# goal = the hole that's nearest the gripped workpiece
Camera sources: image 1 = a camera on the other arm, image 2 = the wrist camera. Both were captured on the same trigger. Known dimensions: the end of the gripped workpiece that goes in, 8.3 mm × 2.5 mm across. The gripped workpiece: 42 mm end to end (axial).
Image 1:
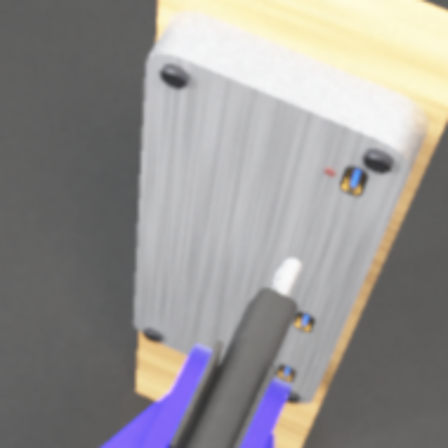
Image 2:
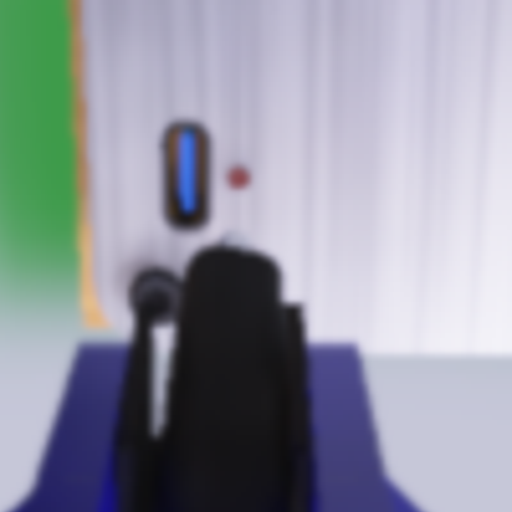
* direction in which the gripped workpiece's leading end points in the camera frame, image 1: [0.41, -0.81, 0.42]

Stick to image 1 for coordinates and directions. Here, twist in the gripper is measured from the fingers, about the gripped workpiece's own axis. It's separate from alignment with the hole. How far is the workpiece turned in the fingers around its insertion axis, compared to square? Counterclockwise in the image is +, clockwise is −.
-11°

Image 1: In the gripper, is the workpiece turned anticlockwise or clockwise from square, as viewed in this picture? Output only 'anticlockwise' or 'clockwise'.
clockwise

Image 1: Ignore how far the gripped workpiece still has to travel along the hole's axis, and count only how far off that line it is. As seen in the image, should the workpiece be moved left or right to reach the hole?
Right

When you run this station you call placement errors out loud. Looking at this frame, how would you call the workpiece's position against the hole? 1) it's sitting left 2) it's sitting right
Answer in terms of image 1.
1
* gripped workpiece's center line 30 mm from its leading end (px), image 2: (217, 496)
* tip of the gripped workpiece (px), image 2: (226, 281)
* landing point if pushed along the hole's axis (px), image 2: (230, 186)
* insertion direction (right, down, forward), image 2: [0.00, -0.38, 0.92]
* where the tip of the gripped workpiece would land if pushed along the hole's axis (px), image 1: (334, 170)
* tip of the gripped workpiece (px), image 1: (290, 267)
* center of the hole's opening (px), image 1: (353, 181)

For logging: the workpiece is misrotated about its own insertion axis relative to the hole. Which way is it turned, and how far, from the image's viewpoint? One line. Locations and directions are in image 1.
clockwise 11 degrees

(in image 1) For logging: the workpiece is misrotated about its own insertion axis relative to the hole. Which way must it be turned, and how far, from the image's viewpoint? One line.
counterclockwise 11 degrees
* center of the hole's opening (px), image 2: (186, 177)
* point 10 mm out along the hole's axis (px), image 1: (332, 229)
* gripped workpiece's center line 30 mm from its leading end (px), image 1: (216, 429)

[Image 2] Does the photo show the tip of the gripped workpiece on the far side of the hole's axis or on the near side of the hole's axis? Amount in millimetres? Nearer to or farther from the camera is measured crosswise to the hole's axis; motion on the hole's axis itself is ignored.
far side, 0.5 mm

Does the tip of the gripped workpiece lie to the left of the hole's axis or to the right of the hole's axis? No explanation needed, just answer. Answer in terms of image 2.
right

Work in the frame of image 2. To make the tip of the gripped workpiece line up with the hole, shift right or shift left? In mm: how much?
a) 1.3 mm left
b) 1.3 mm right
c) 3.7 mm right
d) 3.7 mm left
d
